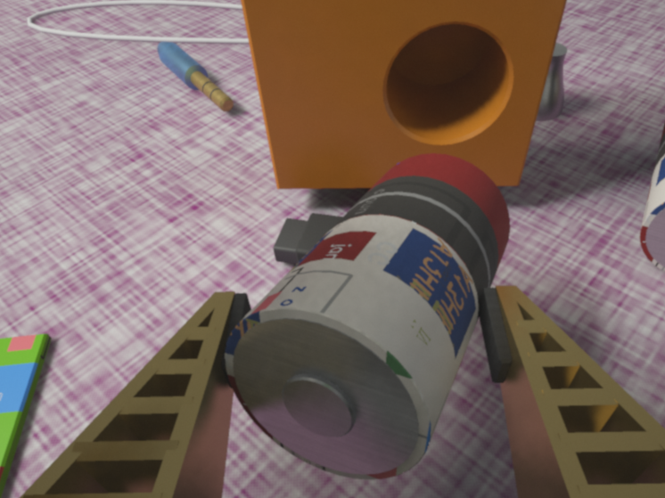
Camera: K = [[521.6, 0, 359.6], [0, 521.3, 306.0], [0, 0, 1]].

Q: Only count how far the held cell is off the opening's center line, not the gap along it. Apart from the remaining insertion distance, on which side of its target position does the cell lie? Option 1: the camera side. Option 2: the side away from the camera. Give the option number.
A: 2

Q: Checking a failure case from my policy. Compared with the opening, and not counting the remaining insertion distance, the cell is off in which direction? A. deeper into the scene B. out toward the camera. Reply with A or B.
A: A

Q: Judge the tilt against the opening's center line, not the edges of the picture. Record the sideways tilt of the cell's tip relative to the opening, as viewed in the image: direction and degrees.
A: Right, 18°

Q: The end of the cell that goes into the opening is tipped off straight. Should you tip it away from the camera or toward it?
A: toward

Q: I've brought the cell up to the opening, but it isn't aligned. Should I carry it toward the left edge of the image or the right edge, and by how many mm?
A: The right edge, 6.9 mm

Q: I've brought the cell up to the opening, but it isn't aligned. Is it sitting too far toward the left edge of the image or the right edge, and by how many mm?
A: The left edge, 6.9 mm

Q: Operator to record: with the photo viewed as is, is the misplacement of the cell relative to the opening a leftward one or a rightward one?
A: Leftward
